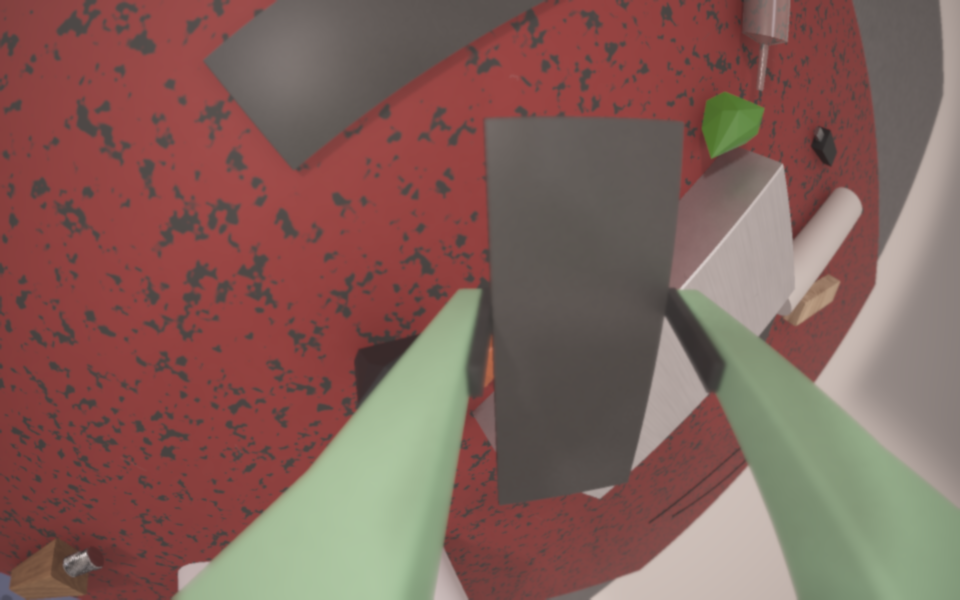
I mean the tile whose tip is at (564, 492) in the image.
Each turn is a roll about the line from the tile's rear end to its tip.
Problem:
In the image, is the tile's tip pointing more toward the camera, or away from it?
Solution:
Away

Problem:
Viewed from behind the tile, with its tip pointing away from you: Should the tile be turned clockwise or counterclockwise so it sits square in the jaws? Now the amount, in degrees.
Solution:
Clockwise, 12°

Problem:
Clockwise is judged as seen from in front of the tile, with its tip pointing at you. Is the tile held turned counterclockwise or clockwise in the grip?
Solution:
Clockwise
